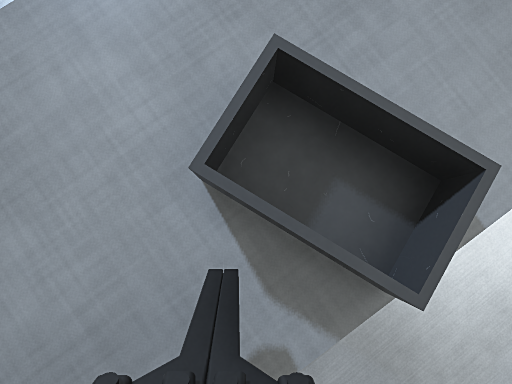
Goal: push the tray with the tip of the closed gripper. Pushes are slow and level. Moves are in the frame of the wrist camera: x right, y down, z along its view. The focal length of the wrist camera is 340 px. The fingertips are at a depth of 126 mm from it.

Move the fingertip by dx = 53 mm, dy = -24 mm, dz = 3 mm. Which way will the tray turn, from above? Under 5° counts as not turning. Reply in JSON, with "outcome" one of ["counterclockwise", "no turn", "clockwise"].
{"outcome": "counterclockwise"}

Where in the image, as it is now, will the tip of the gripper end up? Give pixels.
(364, 223)

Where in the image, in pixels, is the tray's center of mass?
(332, 175)

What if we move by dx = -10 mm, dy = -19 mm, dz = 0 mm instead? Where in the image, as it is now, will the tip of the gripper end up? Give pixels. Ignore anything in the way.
(197, 238)
